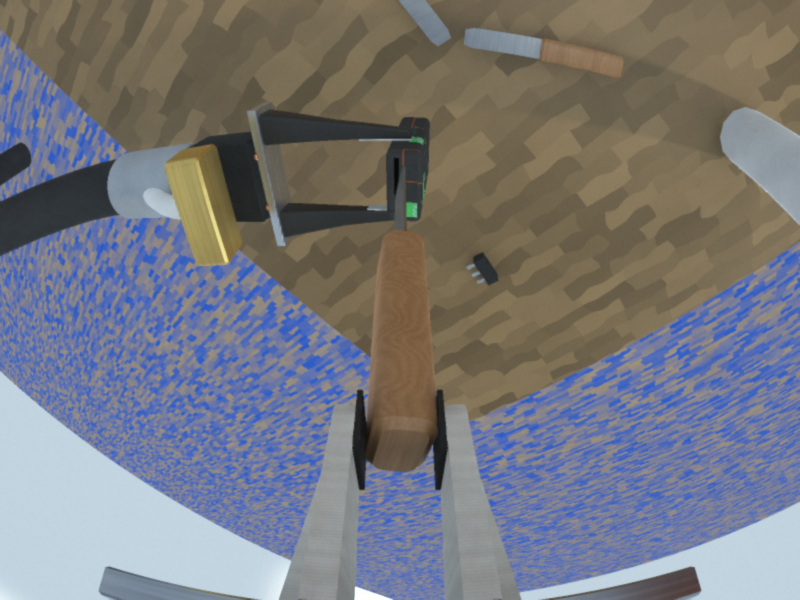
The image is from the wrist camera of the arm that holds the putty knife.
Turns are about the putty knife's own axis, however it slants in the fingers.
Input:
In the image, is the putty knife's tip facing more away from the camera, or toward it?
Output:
Away
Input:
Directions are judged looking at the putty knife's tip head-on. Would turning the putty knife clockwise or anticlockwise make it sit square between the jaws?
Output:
Clockwise
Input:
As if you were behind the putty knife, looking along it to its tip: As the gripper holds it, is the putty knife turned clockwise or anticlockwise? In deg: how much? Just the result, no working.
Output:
Clockwise, 11 degrees
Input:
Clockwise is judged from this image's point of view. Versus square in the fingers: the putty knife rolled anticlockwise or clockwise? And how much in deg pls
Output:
Clockwise, 11 degrees
